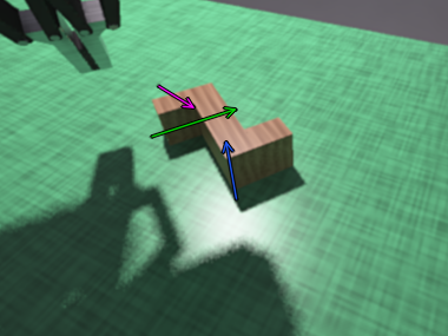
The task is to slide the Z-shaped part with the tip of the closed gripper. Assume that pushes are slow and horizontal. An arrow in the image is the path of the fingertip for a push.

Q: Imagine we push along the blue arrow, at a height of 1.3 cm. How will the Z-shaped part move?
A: It slides along with almost no turn.
